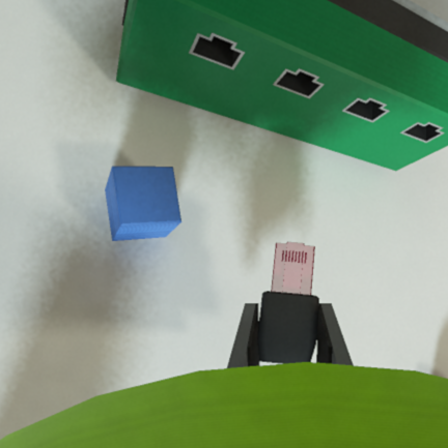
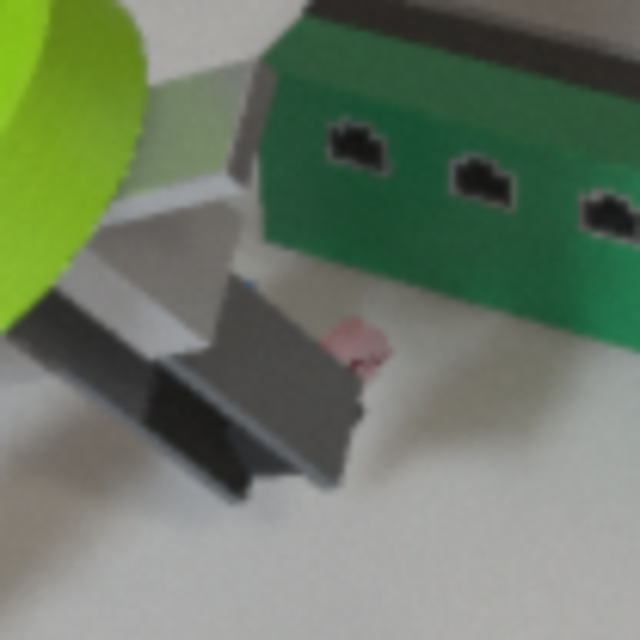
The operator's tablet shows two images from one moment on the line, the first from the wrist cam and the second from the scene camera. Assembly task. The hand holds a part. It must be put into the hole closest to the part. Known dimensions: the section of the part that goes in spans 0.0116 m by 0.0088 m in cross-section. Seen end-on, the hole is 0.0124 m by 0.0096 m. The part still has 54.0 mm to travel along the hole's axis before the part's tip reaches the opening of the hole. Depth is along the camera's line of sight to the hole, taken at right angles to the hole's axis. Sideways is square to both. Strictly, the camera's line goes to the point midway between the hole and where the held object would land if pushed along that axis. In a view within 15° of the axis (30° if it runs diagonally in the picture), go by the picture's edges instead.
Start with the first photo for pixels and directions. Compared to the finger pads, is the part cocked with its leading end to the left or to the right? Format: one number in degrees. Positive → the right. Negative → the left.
+5

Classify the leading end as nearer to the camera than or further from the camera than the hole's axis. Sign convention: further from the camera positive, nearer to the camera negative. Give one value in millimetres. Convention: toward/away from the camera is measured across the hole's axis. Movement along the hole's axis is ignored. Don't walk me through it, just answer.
+0.7

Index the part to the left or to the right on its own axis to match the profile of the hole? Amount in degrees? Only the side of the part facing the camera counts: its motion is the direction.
28 degrees right

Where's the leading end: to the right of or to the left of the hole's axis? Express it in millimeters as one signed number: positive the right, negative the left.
+1.4

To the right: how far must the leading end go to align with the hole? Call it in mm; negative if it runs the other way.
-1.4

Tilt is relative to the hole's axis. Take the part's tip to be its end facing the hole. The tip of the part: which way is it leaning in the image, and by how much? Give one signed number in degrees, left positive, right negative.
-2°

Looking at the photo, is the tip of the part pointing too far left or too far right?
It's pointing too far right.
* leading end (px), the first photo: [295, 246]
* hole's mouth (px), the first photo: [298, 84]
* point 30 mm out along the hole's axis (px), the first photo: [294, 171]
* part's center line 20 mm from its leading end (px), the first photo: [289, 313]
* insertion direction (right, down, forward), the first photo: [0.05, -0.98, 0.19]
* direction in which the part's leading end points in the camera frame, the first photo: [0.09, -0.97, 0.21]
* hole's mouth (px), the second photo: [482, 184]
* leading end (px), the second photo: [363, 342]
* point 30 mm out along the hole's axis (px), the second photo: [414, 268]
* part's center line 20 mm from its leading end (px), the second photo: [307, 404]
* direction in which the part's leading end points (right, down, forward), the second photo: [0.51, -0.55, 0.66]
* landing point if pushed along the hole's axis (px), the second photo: [489, 186]
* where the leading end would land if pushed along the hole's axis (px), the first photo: [302, 85]

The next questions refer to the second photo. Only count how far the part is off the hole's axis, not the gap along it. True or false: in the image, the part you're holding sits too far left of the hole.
False

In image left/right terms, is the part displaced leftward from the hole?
No
